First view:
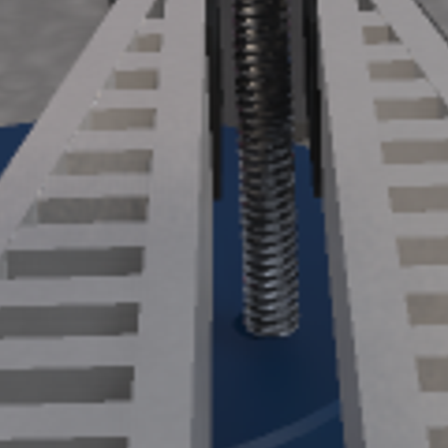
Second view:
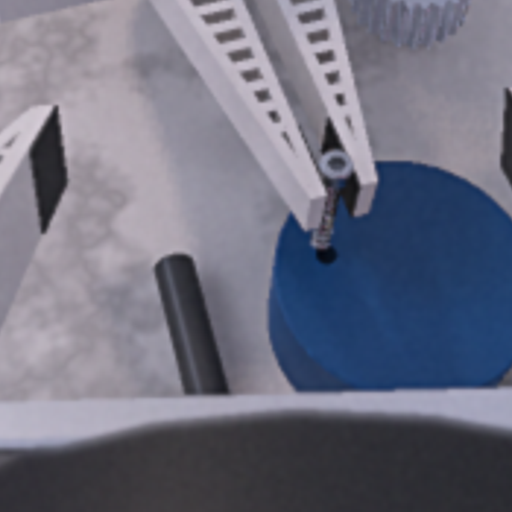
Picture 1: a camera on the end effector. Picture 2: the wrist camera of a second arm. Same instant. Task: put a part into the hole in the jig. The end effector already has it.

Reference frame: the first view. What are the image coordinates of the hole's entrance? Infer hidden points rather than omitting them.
[264, 322]

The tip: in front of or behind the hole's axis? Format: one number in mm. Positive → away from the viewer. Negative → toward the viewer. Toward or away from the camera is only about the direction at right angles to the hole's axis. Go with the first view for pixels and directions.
-3.4

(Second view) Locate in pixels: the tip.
[319, 241]

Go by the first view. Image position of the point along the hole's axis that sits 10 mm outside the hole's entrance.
[260, 226]

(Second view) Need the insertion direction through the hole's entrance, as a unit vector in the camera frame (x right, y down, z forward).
[-0.04, 0.53, 0.85]

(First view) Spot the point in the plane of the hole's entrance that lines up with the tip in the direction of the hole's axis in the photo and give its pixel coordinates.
[273, 342]

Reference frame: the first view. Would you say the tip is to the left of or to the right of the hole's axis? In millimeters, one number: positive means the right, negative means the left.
0.7

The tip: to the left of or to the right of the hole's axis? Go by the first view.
Right

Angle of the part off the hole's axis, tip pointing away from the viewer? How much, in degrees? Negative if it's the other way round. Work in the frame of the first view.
0

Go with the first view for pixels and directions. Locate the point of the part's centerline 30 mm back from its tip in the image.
[261, 15]

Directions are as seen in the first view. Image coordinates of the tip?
[272, 325]

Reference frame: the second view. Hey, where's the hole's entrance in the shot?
[326, 254]

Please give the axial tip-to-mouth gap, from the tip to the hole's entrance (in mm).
1.7 mm

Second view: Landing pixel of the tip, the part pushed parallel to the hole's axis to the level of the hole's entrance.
[319, 244]

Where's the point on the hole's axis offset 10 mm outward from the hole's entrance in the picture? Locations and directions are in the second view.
[330, 236]

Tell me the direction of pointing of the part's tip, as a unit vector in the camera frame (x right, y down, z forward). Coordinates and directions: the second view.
[-0.04, 0.53, 0.85]

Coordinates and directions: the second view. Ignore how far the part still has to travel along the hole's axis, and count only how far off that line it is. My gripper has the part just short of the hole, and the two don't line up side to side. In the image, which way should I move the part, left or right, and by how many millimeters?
Right, 2.4 mm

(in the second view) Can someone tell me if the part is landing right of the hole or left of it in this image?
It's landing left of it.
